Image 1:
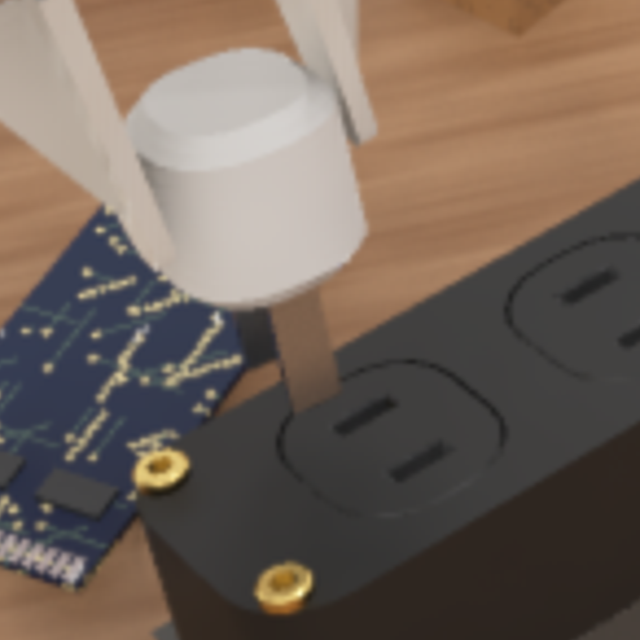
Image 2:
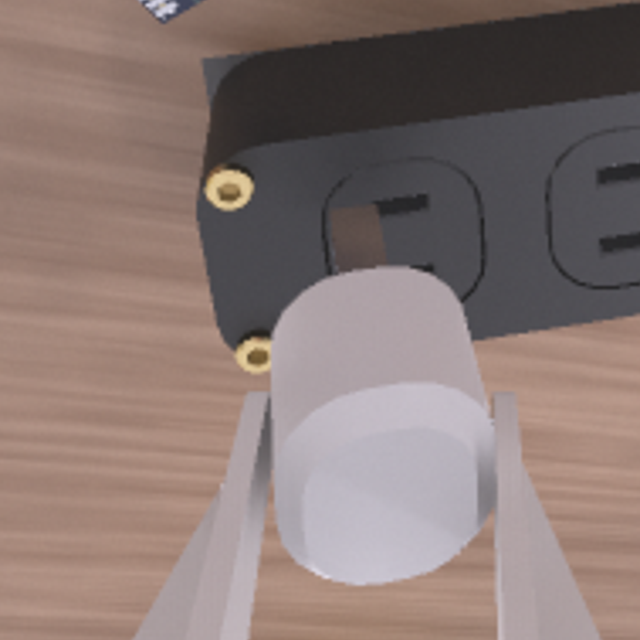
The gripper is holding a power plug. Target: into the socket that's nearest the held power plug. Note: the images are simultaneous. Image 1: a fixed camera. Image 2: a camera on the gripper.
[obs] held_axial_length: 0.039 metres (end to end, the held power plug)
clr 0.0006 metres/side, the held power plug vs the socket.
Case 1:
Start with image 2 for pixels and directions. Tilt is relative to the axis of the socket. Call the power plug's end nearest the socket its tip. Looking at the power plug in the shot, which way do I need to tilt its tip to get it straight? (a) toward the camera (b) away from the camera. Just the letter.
a

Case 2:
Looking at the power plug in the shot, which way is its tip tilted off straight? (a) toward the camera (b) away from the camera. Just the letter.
b

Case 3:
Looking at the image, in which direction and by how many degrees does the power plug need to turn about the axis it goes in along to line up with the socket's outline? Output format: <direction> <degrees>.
counterclockwise 4

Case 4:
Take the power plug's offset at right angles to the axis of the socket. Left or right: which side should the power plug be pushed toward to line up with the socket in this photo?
right

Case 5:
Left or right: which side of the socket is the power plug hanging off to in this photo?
left

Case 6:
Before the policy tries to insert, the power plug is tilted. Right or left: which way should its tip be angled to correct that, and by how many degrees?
Right, 4 degrees

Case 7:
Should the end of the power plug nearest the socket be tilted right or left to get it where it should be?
right

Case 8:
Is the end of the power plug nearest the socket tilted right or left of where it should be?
left

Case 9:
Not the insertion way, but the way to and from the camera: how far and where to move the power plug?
7.3 mm farther from the camera

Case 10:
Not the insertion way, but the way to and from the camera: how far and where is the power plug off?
7.3 mm too close to the camera
